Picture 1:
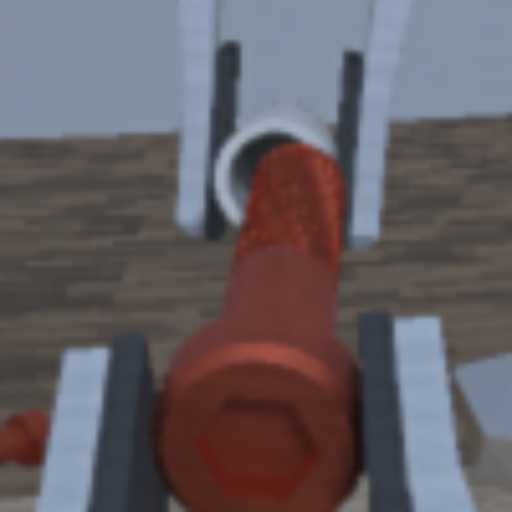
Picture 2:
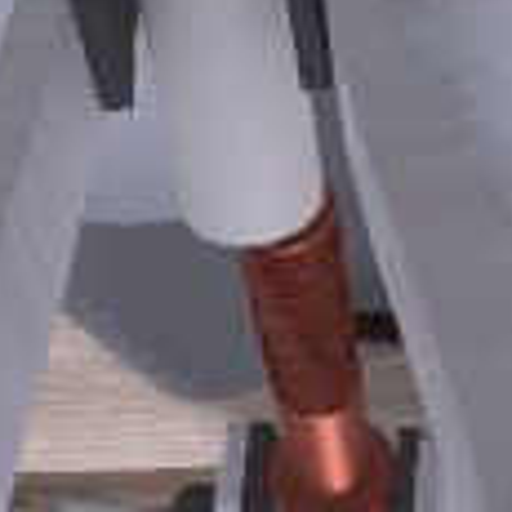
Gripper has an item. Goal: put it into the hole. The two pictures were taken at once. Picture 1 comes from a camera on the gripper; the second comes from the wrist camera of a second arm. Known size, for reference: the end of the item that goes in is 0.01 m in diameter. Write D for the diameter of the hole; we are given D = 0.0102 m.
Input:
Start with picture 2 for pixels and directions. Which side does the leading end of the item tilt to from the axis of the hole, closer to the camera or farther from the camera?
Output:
closer
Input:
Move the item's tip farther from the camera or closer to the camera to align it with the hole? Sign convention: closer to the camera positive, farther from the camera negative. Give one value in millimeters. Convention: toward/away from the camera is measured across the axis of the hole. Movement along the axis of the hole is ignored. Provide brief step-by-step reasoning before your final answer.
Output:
Leading end at [283, 206], hole at [252, 197]
Gap along the axis ≈ 1.8 mm
Pushed straight in, it lands at [281, 191]
Its miss has a component of 1.1 px farther from the camera
Scale that way ≈ 7.14 px/mm
Offset = 1.1 / 7.14 = 0.2 mm
=> 0.2
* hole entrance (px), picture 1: [275, 178]
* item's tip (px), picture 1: [299, 185]
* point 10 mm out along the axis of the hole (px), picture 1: [271, 186]
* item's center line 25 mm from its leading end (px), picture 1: [286, 264]
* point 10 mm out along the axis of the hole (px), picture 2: [266, 273]
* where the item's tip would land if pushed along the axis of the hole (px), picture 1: [299, 184]
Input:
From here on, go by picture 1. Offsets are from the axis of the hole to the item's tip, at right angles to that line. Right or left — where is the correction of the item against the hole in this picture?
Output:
Left
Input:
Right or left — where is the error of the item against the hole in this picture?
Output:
Right
